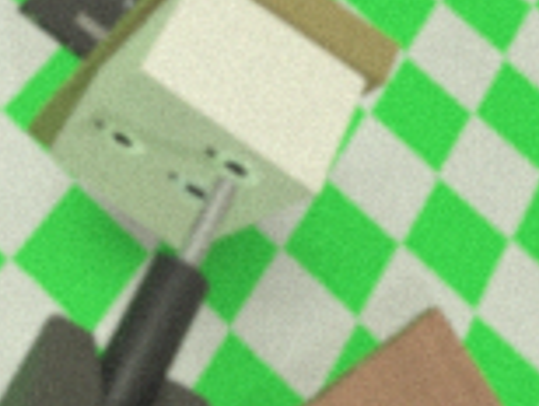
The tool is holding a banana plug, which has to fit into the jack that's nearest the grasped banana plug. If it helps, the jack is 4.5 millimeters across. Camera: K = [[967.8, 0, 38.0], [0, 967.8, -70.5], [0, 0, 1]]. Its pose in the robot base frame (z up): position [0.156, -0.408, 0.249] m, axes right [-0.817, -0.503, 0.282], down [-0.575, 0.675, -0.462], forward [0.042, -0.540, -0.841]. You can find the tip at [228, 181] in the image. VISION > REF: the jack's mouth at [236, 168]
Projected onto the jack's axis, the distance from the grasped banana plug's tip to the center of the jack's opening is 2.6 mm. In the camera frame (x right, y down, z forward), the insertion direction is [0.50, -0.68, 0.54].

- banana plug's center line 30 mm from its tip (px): [147, 339]
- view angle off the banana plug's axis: 63°
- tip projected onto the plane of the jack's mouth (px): [234, 169]

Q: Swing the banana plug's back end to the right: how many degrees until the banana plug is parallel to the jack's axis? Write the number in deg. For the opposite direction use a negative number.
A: 1

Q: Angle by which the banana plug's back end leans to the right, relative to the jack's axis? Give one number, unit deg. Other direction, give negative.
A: -1

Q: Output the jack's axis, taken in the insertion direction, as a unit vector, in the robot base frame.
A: [0.00, -1.00, 0.00]

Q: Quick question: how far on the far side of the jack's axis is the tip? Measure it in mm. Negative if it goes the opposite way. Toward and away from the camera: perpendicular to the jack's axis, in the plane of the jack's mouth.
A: 0.5

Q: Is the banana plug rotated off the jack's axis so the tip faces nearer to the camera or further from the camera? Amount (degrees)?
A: 0°

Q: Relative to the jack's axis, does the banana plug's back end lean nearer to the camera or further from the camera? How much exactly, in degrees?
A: 0°

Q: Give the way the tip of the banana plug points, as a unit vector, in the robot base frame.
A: [-0.02, -1.00, 0.00]
